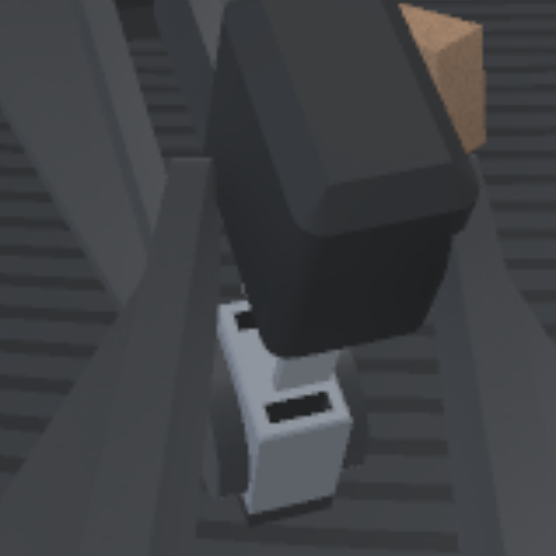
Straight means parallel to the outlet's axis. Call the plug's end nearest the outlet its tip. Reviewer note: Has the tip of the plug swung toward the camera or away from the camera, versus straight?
The tip has swung 4° away from the camera.
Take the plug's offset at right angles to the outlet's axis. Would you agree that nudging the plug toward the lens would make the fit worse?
No
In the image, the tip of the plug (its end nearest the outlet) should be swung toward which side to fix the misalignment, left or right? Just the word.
right
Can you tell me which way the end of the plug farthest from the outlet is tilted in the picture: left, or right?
Right
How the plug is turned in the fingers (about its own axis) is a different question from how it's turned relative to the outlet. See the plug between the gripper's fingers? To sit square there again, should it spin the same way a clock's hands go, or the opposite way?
It should spin the same way as a clock's hands, by 17°.
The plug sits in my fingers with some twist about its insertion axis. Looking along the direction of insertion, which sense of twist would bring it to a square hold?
Clockwise
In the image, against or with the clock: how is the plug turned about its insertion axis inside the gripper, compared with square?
against the clock
